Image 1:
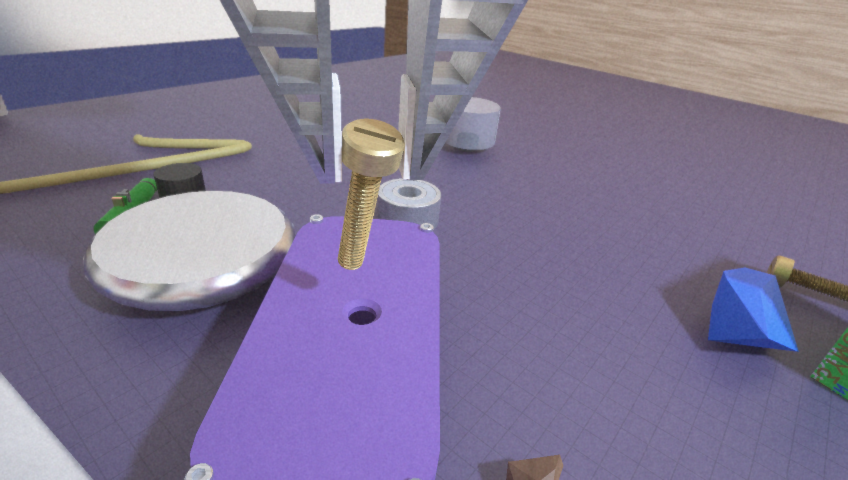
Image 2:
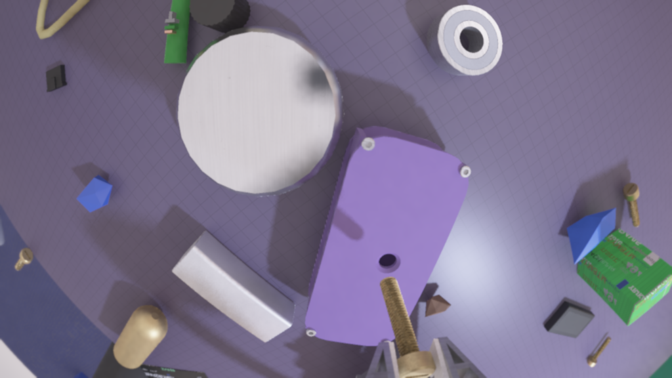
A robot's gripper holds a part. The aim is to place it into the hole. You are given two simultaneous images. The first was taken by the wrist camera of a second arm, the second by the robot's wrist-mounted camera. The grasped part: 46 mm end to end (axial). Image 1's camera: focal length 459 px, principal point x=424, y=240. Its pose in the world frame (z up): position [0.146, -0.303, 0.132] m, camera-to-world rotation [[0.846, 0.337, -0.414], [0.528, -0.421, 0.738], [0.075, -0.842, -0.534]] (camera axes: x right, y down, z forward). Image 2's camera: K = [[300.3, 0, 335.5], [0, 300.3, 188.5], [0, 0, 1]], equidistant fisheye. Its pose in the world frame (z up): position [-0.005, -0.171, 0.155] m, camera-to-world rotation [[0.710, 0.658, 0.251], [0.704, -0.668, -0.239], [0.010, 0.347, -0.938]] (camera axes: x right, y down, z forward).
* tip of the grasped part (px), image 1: x=350, y=260
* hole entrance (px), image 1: x=362, y=311
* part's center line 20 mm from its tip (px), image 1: x=359, y=213
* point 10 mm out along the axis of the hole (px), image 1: x=362, y=287
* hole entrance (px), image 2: x=388, y=263
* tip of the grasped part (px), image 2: x=387, y=281
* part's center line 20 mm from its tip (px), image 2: x=399, y=319
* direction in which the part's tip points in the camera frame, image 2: [-0.13, -0.56, 0.82]
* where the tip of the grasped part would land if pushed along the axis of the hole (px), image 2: x=382, y=259
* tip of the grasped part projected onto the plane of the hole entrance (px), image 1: x=350, y=306

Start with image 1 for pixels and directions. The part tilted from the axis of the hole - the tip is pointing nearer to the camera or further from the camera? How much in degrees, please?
13 deg further

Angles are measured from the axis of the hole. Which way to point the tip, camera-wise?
Toward the camera.

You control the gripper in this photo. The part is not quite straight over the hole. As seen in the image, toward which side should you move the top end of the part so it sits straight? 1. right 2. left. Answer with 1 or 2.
2

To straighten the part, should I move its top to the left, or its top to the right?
Top to the left

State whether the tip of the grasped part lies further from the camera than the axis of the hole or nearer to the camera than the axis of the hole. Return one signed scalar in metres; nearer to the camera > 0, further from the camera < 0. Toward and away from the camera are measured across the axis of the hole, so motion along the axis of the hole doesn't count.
-0.002

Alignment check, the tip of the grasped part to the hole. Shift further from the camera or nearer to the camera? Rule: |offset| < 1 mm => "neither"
nearer

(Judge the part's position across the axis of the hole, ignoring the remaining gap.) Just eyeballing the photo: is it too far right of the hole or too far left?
It's too far left.

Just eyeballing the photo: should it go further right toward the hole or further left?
It should go further right.

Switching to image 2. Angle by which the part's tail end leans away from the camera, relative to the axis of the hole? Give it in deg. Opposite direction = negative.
+15
